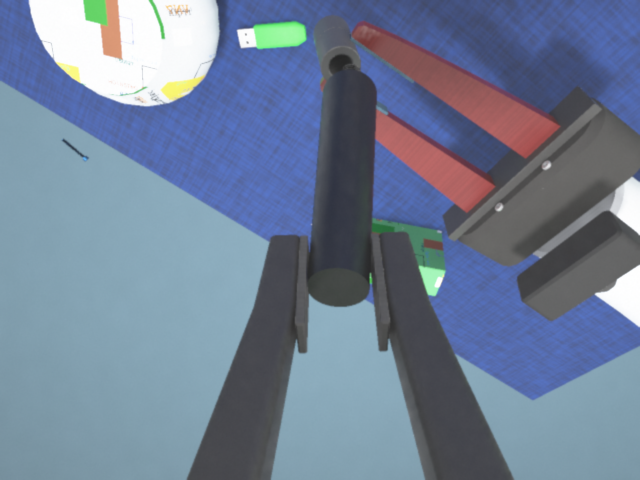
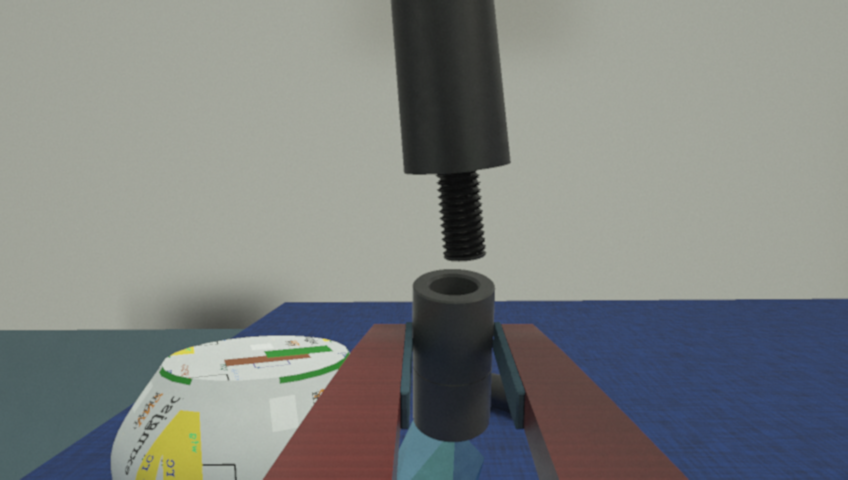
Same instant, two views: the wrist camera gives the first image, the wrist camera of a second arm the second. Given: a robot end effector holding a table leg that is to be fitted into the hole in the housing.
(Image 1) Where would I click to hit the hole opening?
(341, 66)
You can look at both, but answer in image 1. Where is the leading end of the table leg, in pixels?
(351, 73)
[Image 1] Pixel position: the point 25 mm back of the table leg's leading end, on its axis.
(349, 101)
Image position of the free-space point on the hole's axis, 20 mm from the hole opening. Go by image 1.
(347, 87)
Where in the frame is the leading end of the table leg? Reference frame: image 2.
(465, 256)
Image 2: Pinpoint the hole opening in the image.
(453, 284)
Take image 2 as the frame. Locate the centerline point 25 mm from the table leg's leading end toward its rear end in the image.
(455, 145)
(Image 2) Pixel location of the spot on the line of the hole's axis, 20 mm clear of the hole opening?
(455, 202)
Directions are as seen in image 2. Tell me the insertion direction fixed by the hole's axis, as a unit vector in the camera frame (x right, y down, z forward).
[0.00, 0.94, 0.34]
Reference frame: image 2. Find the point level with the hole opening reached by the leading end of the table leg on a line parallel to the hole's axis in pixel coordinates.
(464, 289)
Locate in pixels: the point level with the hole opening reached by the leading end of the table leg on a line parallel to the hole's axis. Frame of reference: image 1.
(348, 65)
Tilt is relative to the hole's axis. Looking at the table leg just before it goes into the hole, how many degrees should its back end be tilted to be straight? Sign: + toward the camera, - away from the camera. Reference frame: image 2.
+8°
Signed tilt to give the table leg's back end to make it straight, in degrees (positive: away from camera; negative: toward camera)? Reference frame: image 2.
-8°
